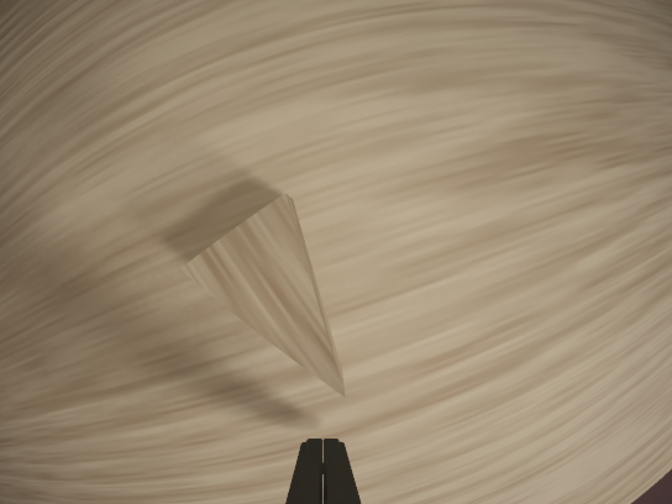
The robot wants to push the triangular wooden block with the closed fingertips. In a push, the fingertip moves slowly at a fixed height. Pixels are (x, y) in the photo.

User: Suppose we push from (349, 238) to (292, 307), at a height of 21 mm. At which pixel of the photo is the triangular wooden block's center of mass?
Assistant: (275, 283)

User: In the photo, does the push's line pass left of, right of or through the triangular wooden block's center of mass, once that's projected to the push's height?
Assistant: Right of it

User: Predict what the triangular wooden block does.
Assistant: It slides, and turns clockwise by about 15° (seen from above).
